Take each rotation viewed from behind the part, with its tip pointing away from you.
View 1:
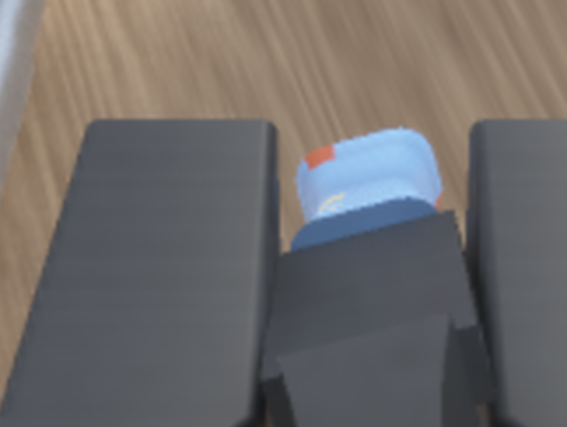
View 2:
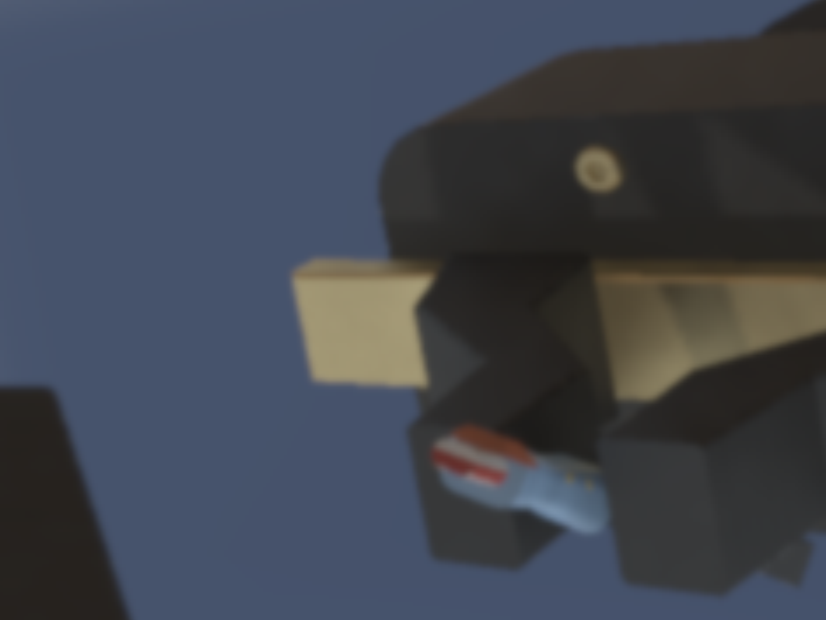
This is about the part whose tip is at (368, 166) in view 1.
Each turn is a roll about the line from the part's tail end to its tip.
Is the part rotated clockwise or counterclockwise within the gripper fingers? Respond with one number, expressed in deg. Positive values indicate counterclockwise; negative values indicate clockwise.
15
